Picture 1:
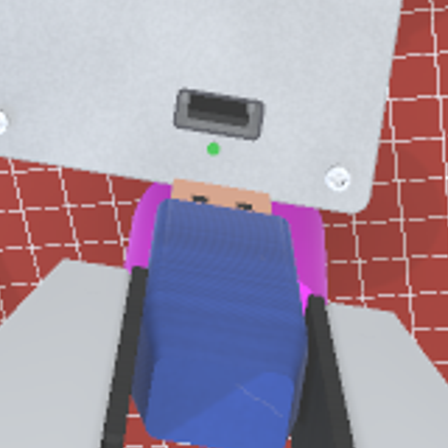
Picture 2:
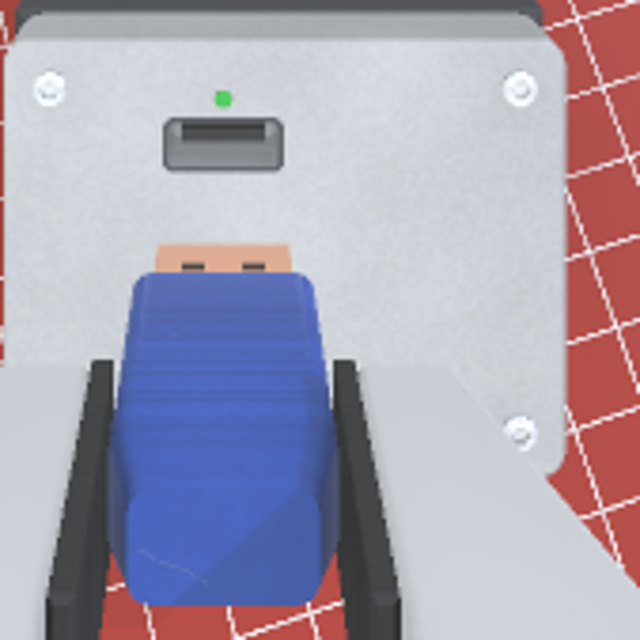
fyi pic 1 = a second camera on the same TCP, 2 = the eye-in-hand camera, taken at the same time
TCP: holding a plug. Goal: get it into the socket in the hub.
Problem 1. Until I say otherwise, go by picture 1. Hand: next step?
It's lined up and straight, so slide it straight in.
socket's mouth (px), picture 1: (218, 114)
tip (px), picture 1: (219, 203)
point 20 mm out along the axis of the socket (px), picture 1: (219, 158)
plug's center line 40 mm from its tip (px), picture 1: (219, 381)
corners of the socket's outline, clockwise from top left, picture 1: (181, 91), (261, 105), (256, 137), (176, 124)
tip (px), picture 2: (223, 267)
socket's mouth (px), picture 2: (223, 145)
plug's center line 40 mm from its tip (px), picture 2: (223, 513)
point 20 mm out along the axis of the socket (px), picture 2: (223, 206)
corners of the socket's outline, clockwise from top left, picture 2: (168, 123), (278, 123), (278, 167), (168, 167)
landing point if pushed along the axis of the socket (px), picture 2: (223, 145)
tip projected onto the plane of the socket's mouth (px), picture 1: (218, 114)
